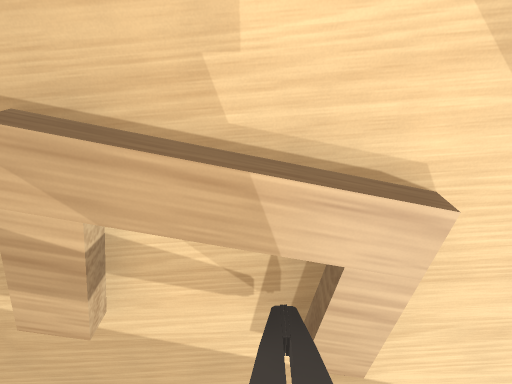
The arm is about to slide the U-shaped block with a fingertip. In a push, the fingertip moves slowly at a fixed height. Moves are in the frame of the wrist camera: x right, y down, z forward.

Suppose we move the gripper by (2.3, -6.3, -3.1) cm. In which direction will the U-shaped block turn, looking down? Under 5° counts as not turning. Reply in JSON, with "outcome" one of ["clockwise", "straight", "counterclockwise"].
{"outcome": "counterclockwise"}

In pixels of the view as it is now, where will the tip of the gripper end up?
(366, 153)

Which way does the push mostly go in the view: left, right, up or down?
up
